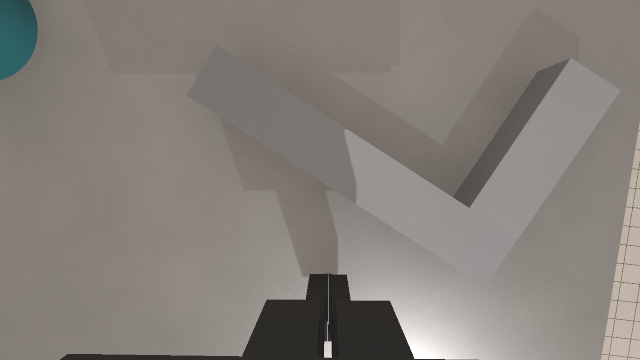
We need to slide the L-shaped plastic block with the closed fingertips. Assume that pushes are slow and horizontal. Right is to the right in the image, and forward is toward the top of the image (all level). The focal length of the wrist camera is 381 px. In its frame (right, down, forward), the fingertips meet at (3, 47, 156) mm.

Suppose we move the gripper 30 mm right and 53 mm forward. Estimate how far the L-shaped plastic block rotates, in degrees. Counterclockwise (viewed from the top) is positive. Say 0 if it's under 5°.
0
